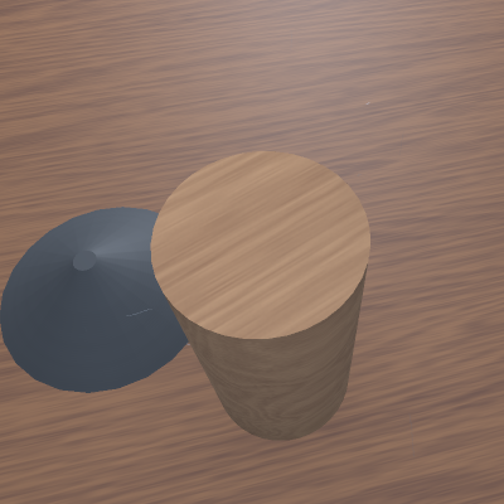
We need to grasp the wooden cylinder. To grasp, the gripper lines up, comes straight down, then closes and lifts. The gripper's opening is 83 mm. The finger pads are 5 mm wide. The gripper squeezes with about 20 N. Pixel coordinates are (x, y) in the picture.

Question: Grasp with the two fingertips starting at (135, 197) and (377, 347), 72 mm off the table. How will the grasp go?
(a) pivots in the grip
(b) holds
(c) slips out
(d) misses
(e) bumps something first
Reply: b
